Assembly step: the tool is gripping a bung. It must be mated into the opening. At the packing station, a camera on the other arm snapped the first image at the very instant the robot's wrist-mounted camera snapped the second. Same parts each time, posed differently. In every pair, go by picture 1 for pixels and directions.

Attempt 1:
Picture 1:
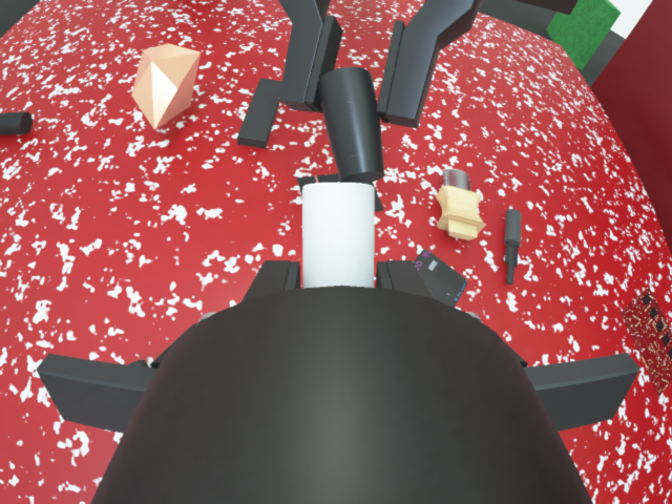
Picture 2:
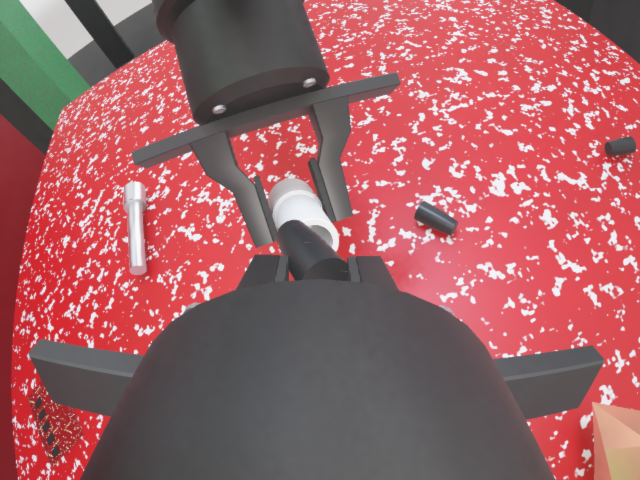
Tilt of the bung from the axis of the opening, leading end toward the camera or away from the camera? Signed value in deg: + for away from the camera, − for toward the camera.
-8

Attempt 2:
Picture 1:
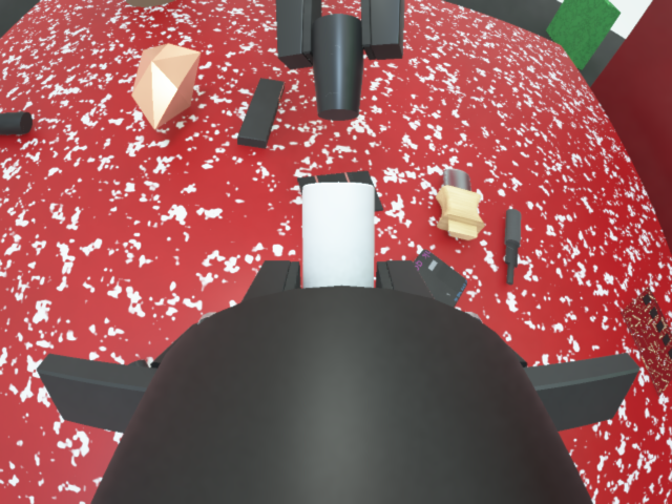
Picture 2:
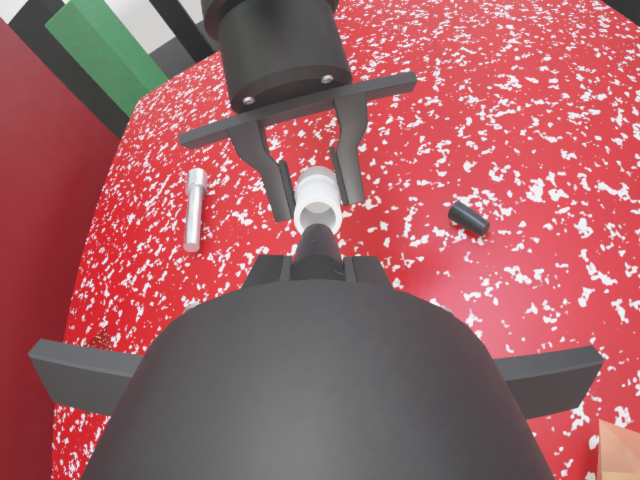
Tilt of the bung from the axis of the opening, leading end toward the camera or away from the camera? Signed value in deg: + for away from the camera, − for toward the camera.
0

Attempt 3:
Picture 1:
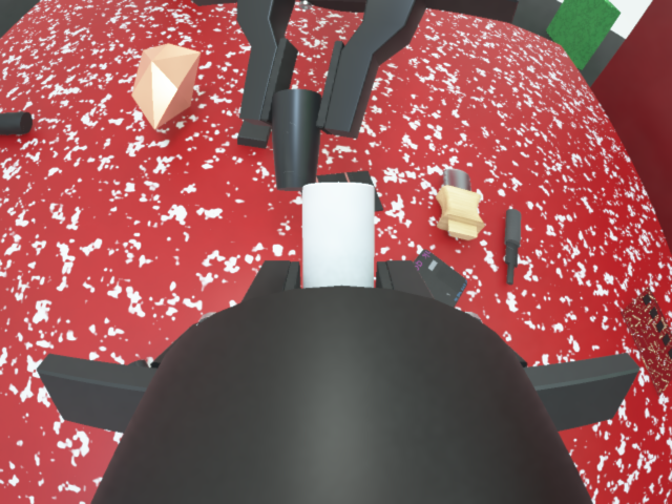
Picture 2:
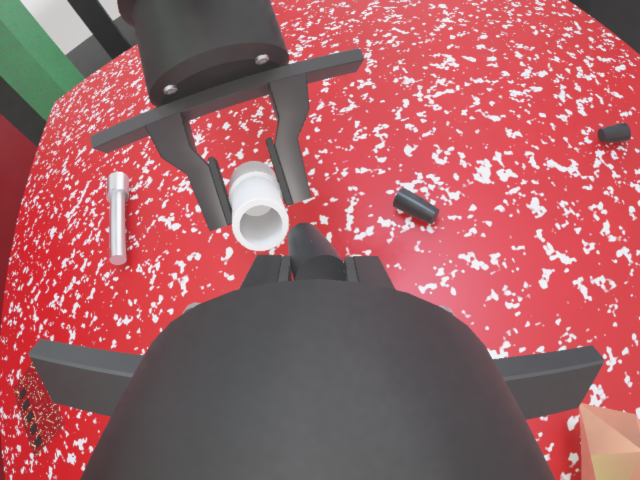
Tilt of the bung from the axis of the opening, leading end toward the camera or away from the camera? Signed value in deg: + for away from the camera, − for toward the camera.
0

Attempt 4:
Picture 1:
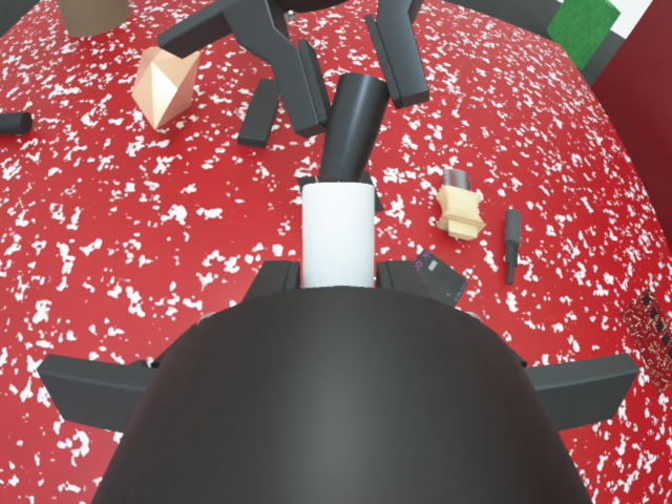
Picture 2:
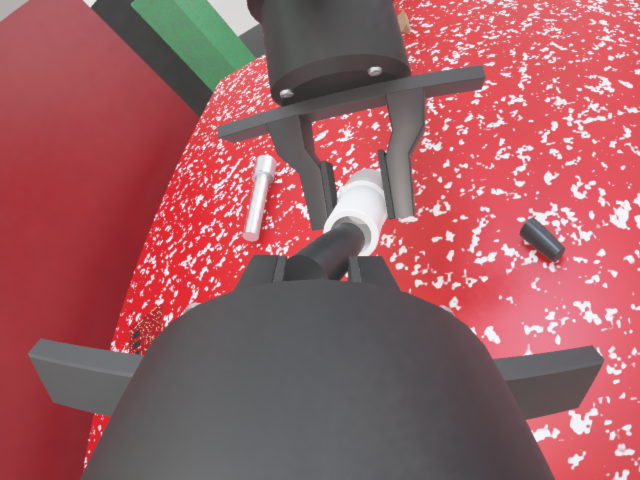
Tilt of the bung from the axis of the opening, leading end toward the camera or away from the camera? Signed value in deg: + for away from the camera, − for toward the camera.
+2

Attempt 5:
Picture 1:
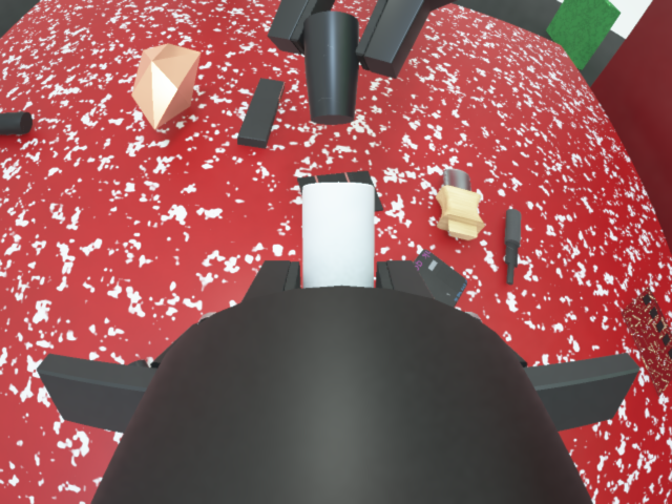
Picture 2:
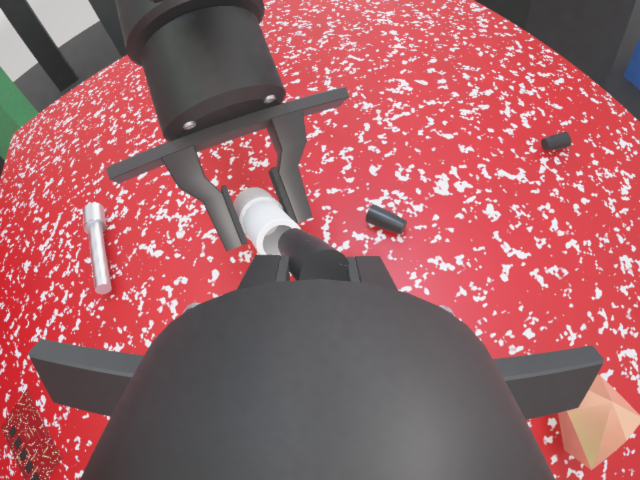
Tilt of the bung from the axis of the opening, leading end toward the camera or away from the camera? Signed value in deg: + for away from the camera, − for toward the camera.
+3
